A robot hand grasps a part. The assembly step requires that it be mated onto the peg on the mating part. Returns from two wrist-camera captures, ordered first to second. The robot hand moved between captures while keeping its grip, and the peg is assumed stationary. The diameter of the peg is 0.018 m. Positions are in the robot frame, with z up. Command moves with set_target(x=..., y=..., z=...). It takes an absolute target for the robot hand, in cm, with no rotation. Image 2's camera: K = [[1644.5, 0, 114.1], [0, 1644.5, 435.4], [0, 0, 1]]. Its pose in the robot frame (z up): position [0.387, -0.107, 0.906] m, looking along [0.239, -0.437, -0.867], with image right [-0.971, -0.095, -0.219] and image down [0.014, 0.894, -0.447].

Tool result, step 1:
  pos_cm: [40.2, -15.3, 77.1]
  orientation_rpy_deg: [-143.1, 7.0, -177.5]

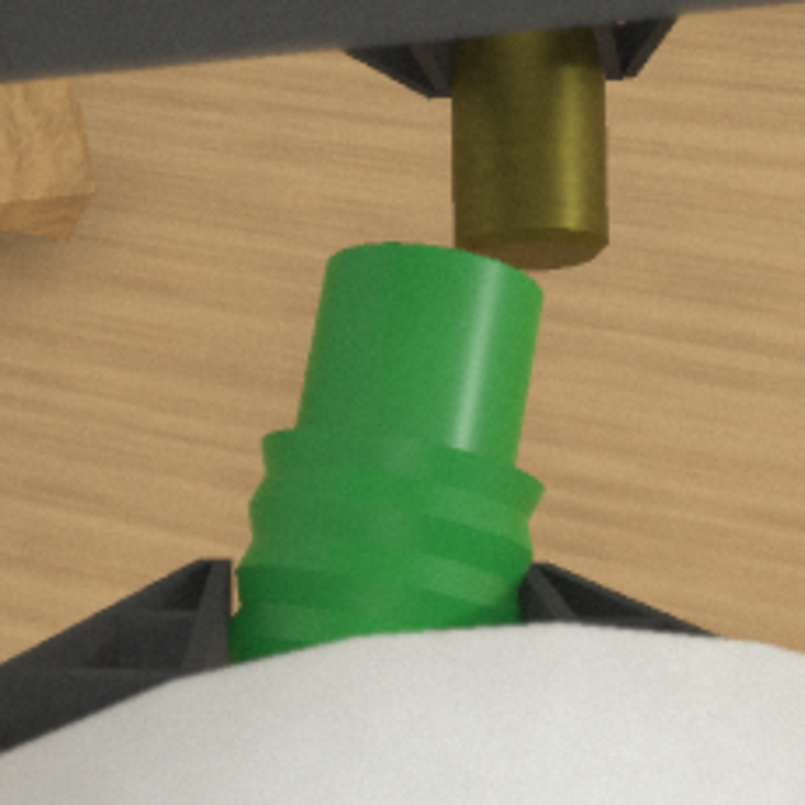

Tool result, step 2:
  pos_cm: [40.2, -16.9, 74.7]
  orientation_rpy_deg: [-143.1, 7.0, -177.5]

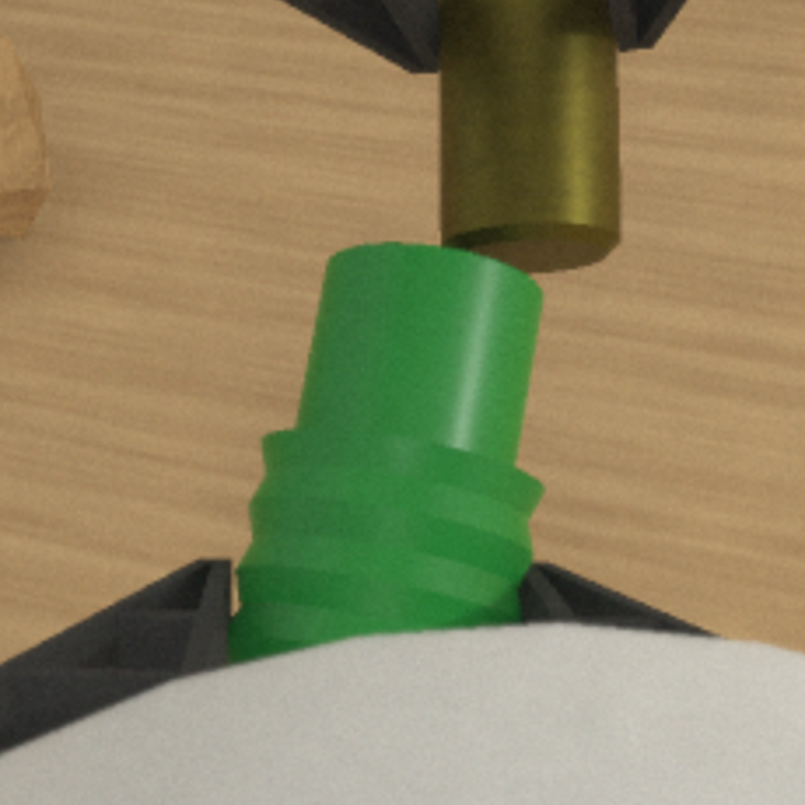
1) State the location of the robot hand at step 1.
[40.2, -15.3, 77.1]
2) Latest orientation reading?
[-143.1, 7.0, -177.5]
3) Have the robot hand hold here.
set_target(x=40.2, y=-16.9, z=74.7)
